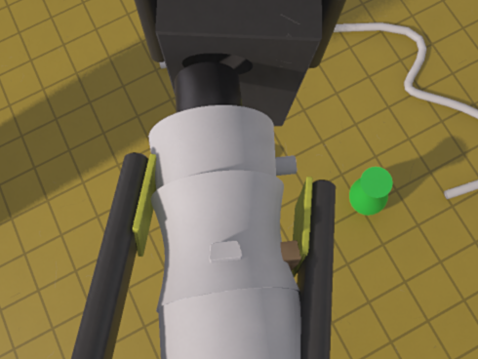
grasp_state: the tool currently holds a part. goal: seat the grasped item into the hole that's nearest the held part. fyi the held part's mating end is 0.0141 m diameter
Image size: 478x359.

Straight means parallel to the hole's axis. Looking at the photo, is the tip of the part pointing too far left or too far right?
It's pointing too far left.
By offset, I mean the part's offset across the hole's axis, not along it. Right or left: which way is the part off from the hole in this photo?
It's off to the left.
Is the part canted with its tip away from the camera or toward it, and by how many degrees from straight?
Tip away from the camera, 13.1°
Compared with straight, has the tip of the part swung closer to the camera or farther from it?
farther
